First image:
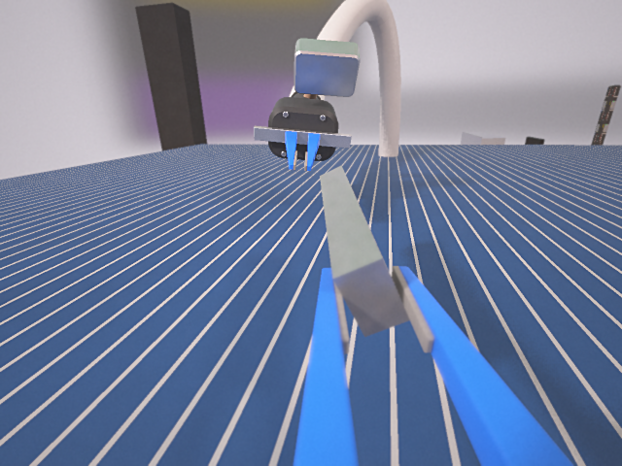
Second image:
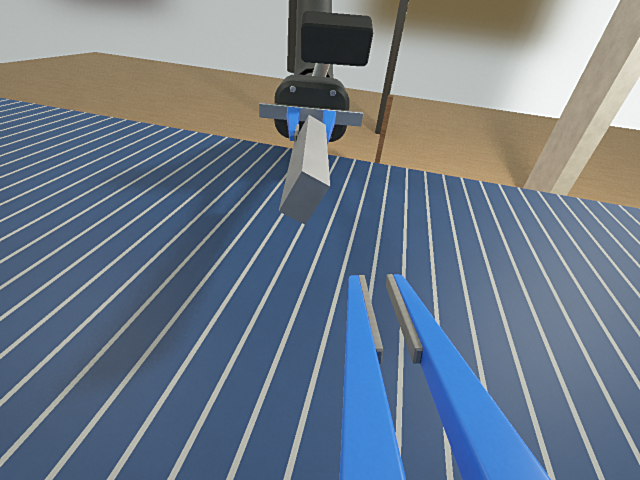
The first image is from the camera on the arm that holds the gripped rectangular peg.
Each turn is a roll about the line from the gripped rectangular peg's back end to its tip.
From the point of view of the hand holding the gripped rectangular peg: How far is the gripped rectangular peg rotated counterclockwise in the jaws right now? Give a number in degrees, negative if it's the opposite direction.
25
